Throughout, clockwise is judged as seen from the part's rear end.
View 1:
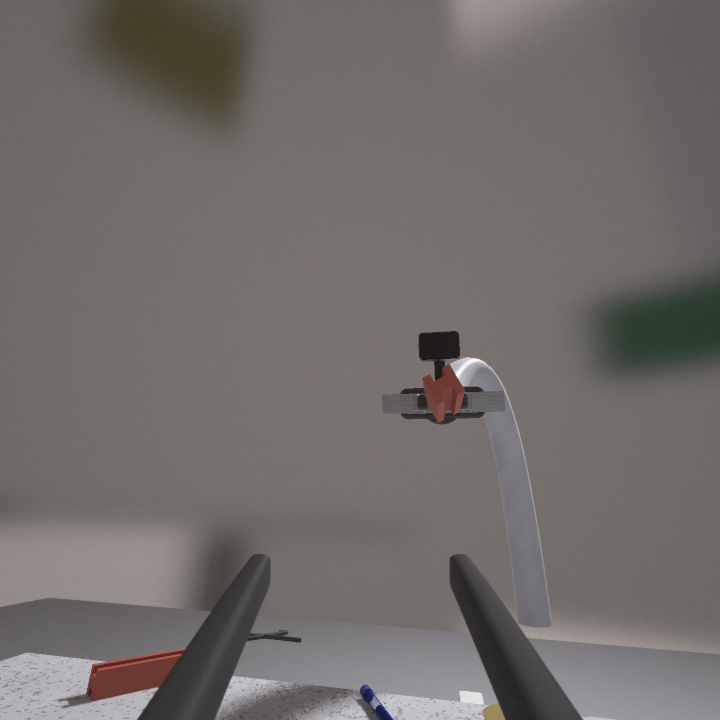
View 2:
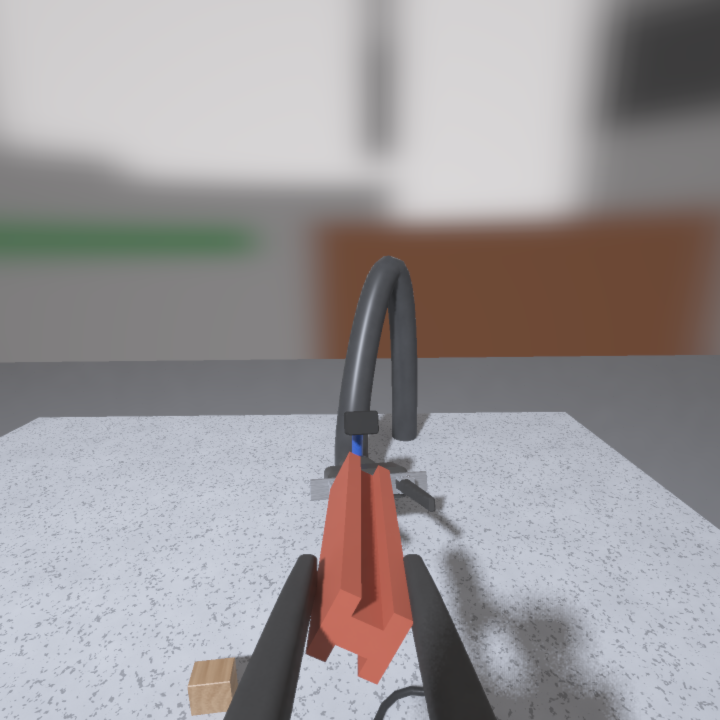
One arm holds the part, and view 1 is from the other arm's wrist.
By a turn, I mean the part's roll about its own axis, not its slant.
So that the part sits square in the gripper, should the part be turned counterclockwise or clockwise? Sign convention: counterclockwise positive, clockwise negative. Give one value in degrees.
+26
